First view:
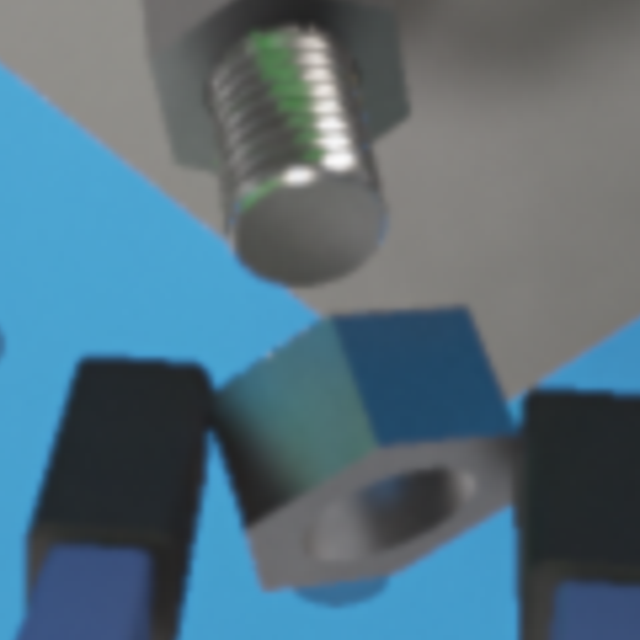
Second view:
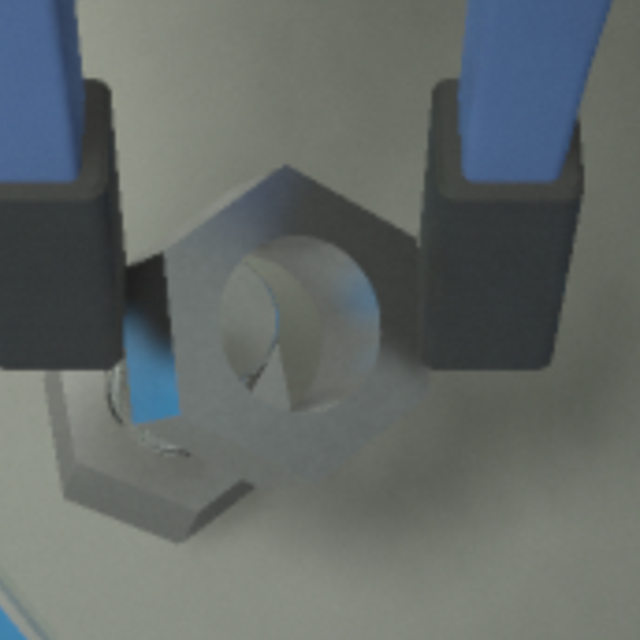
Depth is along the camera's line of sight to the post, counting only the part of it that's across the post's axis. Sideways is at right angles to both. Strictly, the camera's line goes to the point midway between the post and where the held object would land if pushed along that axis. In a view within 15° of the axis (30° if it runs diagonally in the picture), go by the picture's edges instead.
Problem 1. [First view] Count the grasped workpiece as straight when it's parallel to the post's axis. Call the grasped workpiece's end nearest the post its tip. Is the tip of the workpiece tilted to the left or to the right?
The tip is tilted to the left.
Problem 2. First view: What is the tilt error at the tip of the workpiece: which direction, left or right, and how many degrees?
Left, 8.9°
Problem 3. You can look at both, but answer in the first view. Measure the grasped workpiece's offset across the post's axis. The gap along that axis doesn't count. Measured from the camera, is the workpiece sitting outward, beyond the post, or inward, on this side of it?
Outward
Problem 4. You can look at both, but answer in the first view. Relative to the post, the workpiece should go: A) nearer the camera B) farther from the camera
A
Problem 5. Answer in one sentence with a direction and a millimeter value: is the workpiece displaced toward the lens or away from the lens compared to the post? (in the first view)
It is displaced 5.8 mm away from the lens.
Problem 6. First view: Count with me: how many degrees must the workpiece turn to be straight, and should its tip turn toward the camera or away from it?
16.5 degrees, away from the camera.
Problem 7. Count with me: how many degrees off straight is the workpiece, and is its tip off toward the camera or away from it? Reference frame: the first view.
16.5 degrees, toward the camera.
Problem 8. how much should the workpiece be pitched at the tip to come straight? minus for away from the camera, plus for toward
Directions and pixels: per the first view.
-16.5°
